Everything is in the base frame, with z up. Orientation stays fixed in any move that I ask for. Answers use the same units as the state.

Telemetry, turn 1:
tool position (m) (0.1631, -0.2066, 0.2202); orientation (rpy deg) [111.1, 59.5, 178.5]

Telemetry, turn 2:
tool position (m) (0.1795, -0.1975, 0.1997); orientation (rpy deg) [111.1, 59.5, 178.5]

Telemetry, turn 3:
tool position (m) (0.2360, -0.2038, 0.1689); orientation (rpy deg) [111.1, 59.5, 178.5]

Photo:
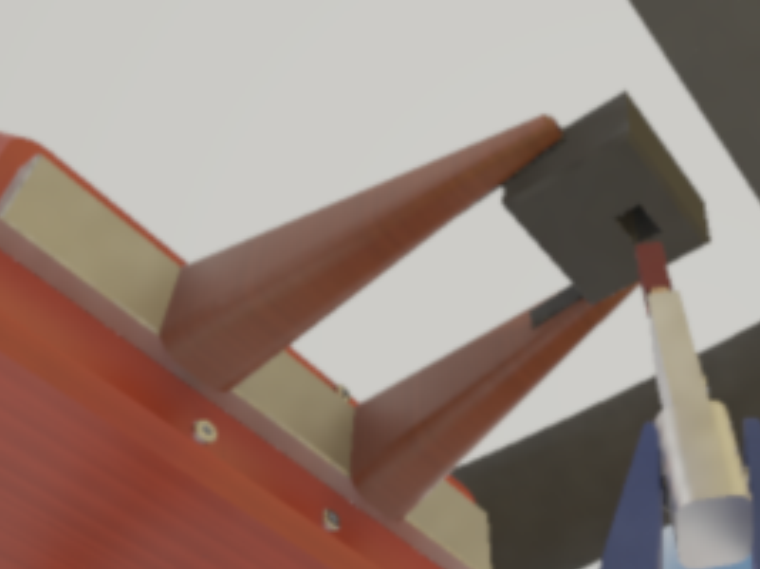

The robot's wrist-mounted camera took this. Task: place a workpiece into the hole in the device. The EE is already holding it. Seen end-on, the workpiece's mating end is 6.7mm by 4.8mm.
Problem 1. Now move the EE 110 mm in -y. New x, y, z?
(0.2360, -0.3138, 0.1689)

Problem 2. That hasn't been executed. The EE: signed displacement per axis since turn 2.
(0.0565, -0.0063, -0.0308)
